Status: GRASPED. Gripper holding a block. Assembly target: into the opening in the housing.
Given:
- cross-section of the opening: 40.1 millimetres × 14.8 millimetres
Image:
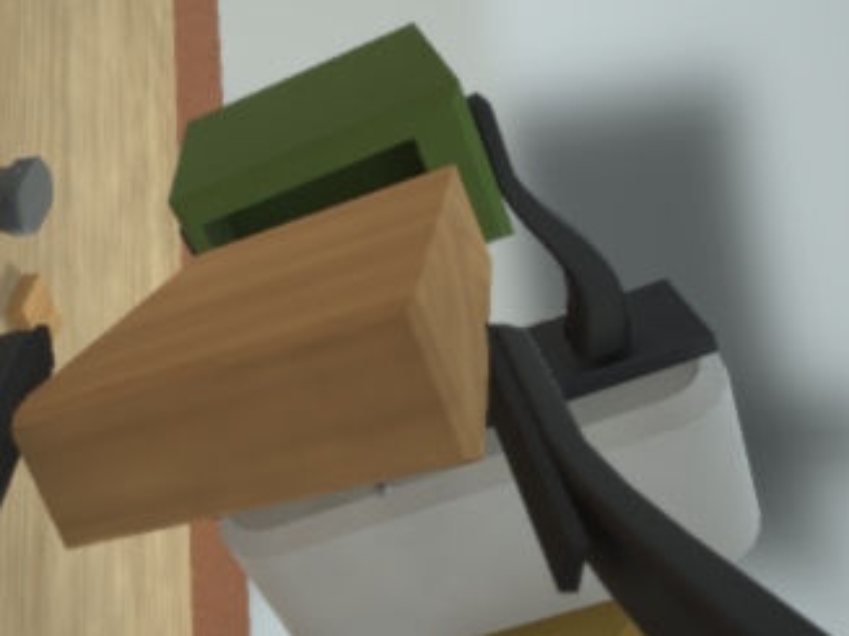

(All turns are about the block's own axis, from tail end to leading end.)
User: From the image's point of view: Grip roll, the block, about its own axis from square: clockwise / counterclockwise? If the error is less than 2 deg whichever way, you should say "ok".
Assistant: Counterclockwise
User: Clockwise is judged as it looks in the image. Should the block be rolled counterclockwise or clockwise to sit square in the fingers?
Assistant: Clockwise
